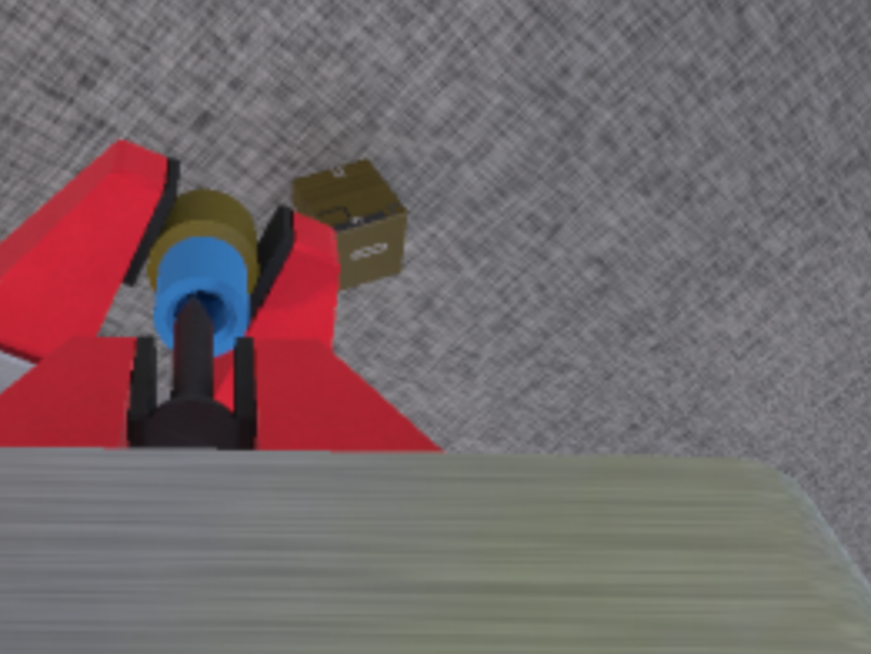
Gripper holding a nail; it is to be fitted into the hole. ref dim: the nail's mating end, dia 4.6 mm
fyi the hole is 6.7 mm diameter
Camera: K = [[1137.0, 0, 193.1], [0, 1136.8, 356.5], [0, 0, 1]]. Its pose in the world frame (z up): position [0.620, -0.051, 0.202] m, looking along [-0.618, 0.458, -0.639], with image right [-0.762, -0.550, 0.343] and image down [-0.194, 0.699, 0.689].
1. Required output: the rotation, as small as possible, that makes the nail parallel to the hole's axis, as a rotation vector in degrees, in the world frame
[0, 1, 0]
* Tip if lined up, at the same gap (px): (200, 322)
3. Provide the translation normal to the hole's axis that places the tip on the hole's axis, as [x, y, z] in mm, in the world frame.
[-2.4, 2.5, 1.2]
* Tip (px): (193, 297)
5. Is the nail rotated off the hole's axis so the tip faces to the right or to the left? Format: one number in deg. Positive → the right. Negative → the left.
-1
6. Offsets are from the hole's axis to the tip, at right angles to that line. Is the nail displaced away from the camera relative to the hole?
No
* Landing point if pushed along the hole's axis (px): (194, 293)
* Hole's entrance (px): (200, 318)
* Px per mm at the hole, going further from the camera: 7.0
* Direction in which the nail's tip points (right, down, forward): [0.01, -0.54, 0.84]
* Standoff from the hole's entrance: 1.0 mm
